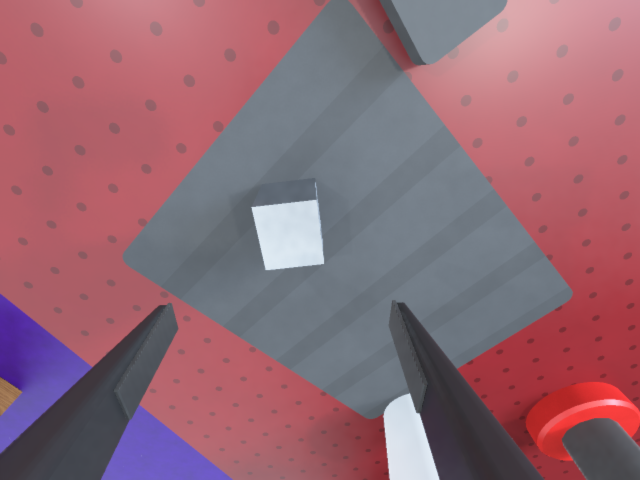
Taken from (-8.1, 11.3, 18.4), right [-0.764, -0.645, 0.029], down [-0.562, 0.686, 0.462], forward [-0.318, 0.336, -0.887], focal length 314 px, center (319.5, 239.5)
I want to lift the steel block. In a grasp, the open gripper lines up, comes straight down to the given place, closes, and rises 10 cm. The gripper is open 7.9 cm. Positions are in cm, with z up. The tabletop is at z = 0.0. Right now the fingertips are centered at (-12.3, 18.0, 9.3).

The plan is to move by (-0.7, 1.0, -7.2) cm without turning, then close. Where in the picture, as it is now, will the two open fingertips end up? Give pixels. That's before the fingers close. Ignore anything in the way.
(225, 248) and (359, 247)

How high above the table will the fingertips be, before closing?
2.1 cm

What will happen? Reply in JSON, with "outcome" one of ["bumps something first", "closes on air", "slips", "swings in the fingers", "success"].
{"outcome": "success"}

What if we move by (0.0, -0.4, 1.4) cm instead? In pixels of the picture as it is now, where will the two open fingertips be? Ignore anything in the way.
(165, 336) and (408, 333)

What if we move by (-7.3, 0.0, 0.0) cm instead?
(326, 396) and (503, 392)

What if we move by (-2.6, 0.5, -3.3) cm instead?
(244, 301) and (404, 299)

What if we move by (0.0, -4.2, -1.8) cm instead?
(248, 215) and (458, 214)

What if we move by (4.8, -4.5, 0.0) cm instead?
(94, 129) and (385, 130)

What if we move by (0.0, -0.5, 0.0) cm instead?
(182, 306) and (400, 304)
